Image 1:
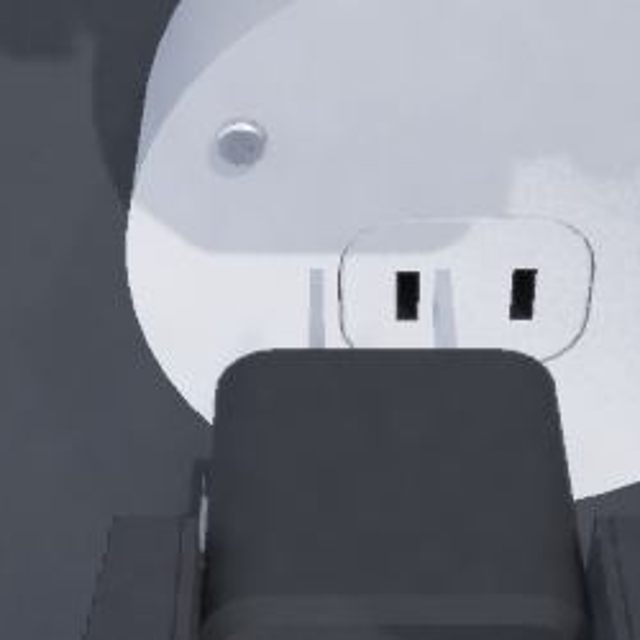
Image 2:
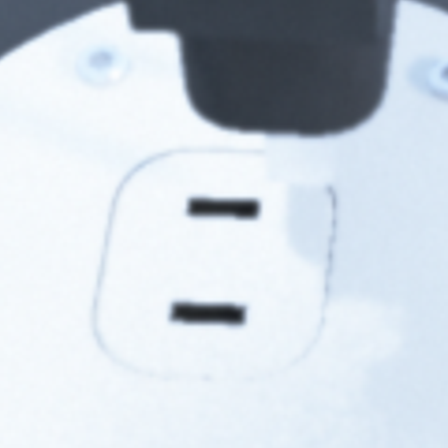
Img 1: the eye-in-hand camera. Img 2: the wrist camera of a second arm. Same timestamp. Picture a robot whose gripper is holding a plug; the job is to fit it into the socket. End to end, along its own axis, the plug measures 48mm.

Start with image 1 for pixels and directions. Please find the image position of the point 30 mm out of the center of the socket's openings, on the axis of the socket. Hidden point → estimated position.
(486, 502)
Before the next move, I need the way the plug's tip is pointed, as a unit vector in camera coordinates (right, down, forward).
[0.00, -0.67, 0.75]
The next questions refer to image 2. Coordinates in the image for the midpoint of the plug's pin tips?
(309, 128)
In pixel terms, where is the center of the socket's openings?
(215, 260)
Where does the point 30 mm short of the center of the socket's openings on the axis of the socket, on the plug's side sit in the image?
(187, 59)
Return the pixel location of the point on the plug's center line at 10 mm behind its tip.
(303, 61)
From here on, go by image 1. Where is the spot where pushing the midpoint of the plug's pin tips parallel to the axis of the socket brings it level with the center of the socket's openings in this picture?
(376, 235)
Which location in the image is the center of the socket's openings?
(465, 295)
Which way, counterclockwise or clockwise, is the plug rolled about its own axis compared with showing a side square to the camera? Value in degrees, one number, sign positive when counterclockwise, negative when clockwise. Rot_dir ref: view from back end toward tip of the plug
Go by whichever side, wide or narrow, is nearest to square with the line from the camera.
-3
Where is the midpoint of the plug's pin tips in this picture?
(378, 290)
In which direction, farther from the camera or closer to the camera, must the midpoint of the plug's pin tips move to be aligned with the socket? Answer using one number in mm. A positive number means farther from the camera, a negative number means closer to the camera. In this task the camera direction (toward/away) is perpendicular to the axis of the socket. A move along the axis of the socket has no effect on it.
9
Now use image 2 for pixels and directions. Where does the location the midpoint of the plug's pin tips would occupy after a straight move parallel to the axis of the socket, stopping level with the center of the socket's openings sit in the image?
(314, 184)
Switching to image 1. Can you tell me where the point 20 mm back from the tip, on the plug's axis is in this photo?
(384, 431)
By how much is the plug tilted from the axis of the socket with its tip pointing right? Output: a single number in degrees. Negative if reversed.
0
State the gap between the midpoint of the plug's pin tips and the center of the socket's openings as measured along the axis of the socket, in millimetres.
9
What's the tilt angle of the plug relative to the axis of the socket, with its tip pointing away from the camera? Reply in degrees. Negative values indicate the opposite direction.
0
